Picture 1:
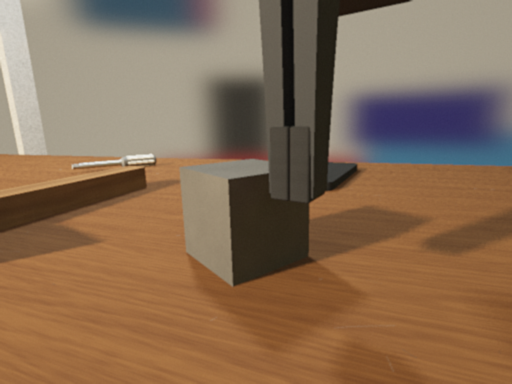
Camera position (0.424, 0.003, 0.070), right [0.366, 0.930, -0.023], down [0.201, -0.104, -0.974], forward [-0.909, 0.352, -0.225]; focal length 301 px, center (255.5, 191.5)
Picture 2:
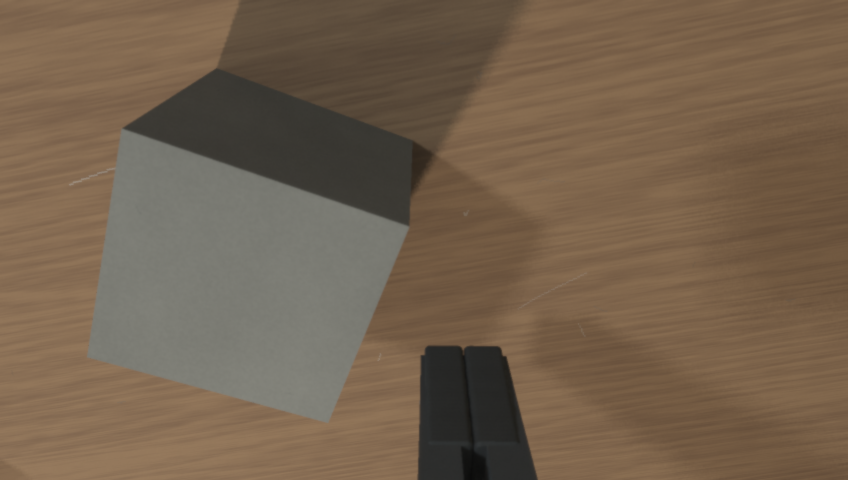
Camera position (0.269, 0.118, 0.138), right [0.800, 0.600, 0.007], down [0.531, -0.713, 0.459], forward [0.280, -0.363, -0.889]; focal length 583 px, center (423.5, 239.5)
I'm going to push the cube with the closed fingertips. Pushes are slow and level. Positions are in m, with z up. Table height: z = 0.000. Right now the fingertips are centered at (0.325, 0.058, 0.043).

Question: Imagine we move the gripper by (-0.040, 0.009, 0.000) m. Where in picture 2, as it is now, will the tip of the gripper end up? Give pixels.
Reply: (324, 245)

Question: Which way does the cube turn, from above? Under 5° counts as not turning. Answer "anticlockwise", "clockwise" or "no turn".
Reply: anticlockwise

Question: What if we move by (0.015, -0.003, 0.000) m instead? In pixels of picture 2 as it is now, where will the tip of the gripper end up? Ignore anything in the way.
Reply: (508, 416)

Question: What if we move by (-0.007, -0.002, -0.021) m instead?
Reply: (428, 309)

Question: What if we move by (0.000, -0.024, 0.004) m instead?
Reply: (394, 457)

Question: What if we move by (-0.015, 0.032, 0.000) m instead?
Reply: (505, 227)
